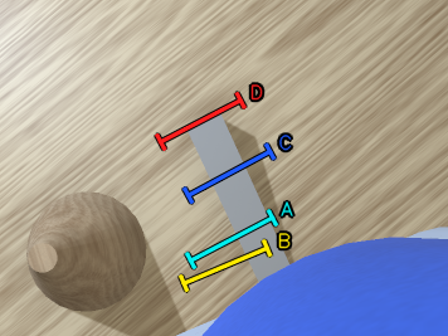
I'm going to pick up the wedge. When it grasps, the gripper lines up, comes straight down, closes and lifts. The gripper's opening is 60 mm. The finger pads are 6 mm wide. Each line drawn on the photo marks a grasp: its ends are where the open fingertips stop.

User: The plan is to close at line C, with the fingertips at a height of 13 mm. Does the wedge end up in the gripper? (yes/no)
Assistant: yes
